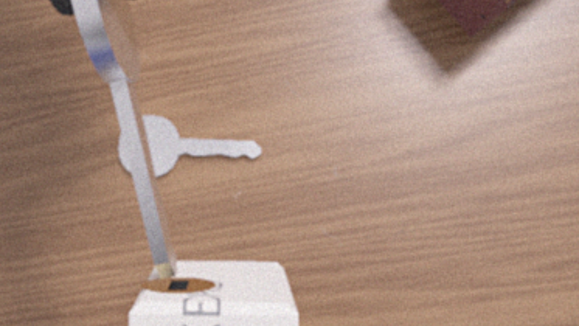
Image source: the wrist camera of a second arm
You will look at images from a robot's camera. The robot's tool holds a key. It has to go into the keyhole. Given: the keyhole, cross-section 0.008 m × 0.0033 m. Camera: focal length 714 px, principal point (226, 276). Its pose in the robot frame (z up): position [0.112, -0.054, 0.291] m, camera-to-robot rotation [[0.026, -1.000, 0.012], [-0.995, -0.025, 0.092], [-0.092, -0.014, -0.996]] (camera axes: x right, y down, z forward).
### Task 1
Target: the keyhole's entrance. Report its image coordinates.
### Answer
(178, 285)
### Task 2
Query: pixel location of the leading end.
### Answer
(169, 275)
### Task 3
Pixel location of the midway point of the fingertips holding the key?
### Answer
(103, 3)
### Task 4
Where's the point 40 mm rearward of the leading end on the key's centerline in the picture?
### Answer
(113, 42)
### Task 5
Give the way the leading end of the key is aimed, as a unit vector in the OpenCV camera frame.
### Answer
[0.21, 0.96, 0.20]
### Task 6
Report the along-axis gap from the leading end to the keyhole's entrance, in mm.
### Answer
1.8 mm
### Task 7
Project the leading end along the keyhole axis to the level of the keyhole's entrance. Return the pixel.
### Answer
(169, 285)
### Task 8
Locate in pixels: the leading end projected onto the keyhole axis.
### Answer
(178, 275)
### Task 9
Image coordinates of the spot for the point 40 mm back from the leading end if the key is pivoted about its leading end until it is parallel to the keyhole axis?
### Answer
(166, 36)
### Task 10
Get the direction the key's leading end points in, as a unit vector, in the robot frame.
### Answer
[-0.95, -0.22, -0.23]
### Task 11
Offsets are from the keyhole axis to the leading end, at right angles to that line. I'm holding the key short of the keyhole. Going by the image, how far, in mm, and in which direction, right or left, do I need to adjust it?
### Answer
1.6 mm, right
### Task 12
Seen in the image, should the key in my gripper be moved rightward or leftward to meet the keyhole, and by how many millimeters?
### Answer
Rightward, 1.6 mm
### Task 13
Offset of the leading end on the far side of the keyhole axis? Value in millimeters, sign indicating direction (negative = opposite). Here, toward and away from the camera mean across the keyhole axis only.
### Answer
-0.6
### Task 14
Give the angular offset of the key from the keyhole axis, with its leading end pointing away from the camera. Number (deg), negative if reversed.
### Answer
-1
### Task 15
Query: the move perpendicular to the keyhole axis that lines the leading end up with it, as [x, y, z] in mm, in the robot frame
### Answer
[0.2, -1.5, -0.8]
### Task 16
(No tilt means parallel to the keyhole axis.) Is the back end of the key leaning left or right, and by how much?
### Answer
Left, 13°
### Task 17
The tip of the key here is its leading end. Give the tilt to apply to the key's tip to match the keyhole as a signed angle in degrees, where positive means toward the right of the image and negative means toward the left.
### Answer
-13°
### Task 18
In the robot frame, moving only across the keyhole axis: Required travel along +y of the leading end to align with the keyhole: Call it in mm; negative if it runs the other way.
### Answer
-1.5
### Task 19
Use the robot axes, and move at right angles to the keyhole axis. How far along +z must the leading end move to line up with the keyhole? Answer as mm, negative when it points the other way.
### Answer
-0.8
